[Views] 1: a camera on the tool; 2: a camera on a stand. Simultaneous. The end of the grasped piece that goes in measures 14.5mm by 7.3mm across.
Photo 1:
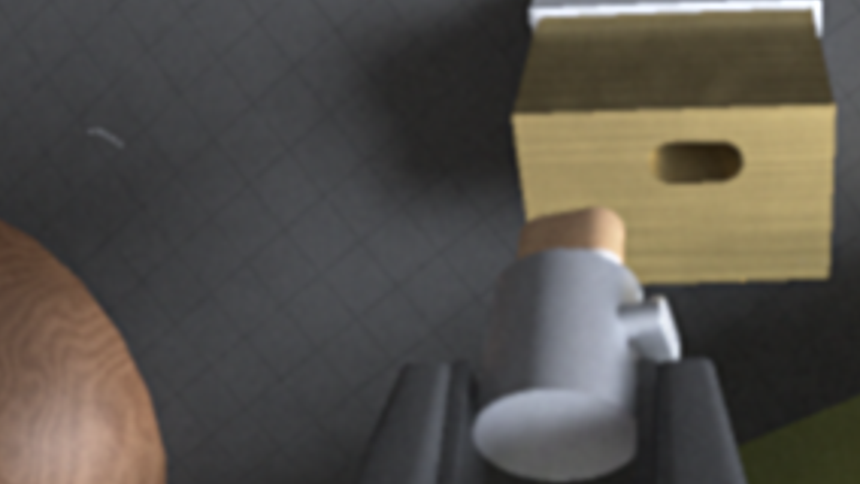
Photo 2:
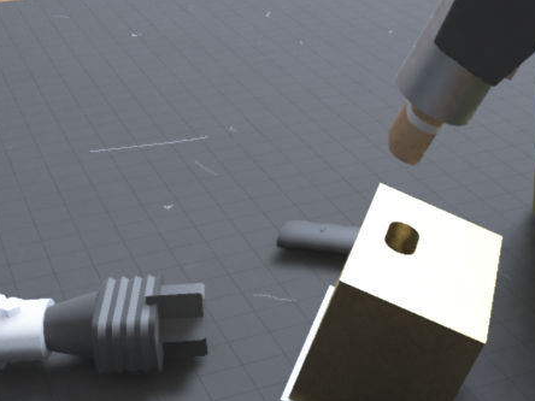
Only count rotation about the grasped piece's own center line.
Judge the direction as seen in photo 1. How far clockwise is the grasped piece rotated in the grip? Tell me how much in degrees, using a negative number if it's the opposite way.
-10
